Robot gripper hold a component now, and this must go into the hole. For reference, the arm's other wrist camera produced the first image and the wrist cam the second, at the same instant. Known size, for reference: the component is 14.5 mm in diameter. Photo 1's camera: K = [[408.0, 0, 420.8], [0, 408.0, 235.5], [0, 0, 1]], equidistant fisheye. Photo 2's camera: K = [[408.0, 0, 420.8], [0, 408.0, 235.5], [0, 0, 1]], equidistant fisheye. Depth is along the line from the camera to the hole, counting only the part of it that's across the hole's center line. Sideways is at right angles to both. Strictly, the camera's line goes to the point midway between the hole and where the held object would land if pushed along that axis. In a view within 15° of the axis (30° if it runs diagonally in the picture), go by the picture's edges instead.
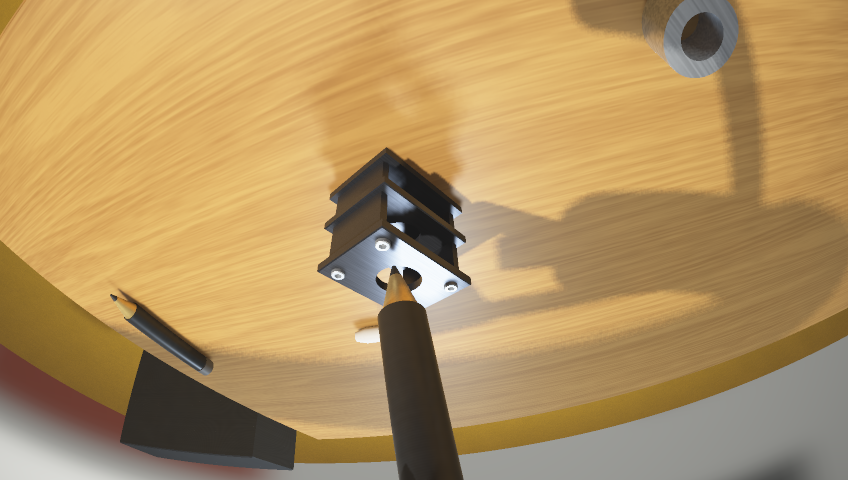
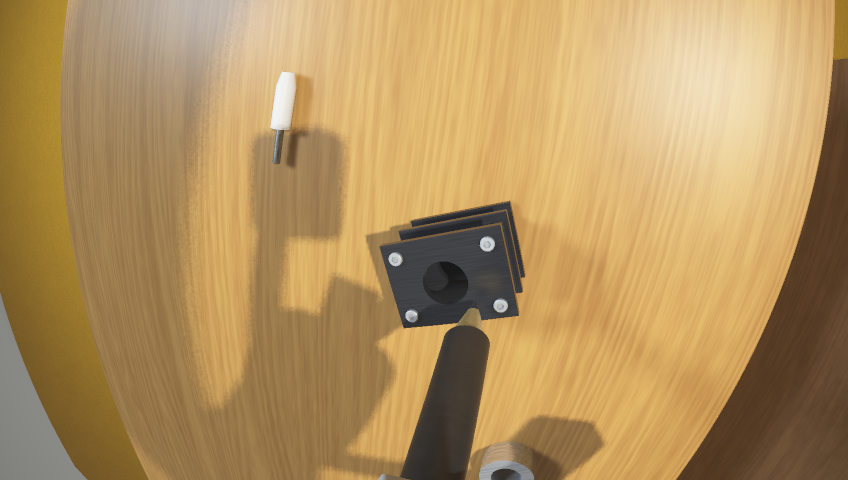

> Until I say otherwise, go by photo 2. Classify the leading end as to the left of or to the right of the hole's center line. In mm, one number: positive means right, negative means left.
12.8
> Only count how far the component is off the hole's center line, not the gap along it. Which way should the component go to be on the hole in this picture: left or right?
left
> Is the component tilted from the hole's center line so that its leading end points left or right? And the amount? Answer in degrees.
Left, 7 degrees
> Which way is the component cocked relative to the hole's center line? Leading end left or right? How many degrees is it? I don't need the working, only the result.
Left, 7 degrees
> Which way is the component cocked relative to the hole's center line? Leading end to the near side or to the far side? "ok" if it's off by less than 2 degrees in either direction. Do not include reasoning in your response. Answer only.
Near side
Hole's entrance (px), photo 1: x=398, y=280
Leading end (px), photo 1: x=393, y=266
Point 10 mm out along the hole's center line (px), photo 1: x=398, y=303
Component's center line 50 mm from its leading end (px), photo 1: x=417, y=406
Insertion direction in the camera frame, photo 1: [-0.03, -0.75, 0.66]
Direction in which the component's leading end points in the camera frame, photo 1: [-0.16, -0.65, 0.74]
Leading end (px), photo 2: x=475, y=304
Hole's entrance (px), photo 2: x=445, y=283
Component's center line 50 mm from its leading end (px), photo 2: x=448, y=417
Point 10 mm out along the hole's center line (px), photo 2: x=438, y=294
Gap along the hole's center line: 3.6 mm
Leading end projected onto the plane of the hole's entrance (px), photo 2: x=477, y=299
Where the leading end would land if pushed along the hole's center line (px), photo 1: x=394, y=258
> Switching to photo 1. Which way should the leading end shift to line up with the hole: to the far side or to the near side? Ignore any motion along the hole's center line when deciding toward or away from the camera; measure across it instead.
Far side
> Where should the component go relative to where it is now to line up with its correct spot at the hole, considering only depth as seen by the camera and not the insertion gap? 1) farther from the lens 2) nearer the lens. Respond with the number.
1
